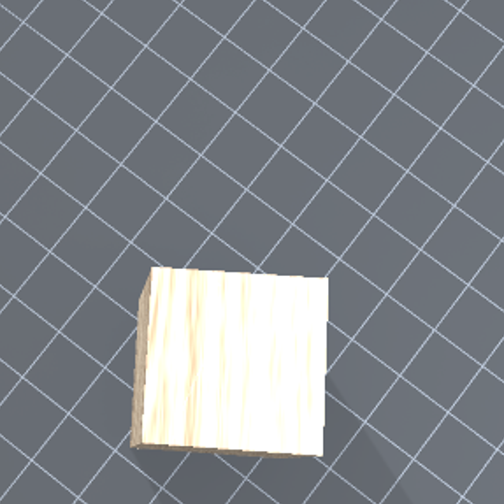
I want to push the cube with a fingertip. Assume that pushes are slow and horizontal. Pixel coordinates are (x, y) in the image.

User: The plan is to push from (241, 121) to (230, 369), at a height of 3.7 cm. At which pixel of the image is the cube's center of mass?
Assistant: (221, 369)

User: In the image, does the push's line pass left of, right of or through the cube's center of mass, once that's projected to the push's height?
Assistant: Through it

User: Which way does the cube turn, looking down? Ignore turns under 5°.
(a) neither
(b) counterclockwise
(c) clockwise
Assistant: a
